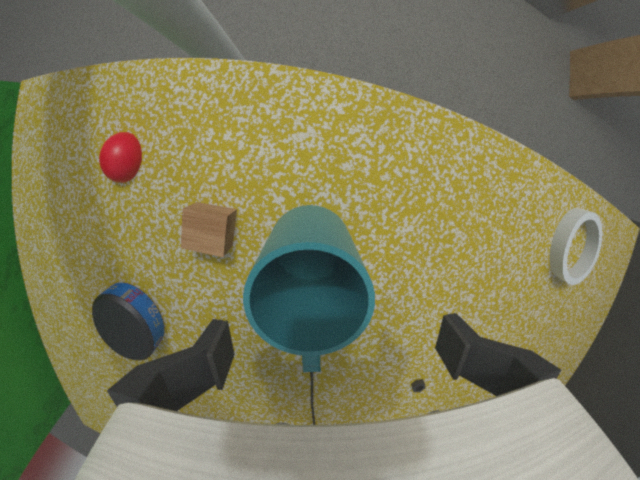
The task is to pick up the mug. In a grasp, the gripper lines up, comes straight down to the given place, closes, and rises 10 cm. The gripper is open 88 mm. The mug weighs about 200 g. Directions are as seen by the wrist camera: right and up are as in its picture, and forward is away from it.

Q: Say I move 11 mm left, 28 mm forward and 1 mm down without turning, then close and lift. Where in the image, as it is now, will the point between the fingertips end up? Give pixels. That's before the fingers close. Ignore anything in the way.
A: (313, 322)

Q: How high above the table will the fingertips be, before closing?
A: 104 mm

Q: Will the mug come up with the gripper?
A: No
